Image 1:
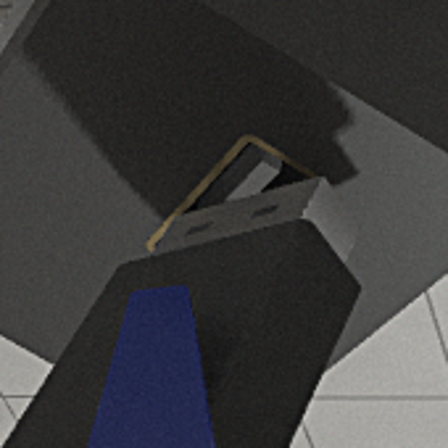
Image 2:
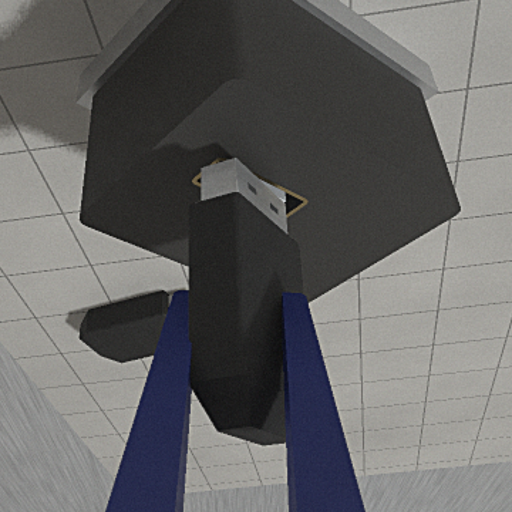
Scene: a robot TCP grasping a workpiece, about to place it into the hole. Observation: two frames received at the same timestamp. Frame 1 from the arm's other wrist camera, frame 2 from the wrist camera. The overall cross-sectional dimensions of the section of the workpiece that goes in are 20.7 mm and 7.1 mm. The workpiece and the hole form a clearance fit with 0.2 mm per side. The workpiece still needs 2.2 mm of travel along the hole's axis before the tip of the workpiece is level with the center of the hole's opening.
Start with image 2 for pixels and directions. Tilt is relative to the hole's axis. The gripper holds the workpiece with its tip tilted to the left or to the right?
The tip is tilted to the right.
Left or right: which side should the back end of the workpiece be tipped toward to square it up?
Right
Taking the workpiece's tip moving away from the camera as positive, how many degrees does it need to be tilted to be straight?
10°
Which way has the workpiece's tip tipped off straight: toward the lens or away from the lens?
Toward the lens, by 10°.
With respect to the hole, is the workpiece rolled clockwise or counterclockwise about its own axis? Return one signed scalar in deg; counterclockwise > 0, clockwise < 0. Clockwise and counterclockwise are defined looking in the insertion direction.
-22
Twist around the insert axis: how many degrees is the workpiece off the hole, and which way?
22°, clockwise
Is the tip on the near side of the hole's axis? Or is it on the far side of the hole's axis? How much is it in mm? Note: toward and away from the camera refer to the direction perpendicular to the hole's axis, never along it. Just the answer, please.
Near side, 4.7 mm
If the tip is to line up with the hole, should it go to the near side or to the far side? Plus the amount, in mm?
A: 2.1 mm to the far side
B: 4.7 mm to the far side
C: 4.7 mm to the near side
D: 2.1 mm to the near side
B
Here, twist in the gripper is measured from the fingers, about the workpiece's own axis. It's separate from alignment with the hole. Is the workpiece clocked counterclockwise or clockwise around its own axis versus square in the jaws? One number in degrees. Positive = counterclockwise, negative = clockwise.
+28
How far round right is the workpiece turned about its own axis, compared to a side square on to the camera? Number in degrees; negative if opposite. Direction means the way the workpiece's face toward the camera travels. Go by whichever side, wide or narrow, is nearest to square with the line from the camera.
-26
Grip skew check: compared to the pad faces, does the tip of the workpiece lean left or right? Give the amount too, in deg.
Left, 3°
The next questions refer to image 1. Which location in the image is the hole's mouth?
(228, 214)
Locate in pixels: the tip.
(264, 220)
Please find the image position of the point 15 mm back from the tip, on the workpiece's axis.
(205, 326)
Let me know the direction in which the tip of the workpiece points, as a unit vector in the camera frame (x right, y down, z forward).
[0.44, -0.59, 0.68]
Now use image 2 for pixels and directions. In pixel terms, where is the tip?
(245, 185)
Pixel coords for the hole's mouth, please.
(251, 191)
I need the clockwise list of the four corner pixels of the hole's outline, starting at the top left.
(195, 181), (221, 159), (304, 201), (278, 220)
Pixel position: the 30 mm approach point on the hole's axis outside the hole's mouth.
(264, 336)
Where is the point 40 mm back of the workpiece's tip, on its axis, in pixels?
(256, 413)
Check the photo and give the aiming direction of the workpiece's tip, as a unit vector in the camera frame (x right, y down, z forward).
[-0.03, -0.84, 0.54]
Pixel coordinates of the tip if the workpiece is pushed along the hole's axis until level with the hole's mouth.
(244, 176)
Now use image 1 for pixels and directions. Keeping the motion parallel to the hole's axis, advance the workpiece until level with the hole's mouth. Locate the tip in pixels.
(269, 206)
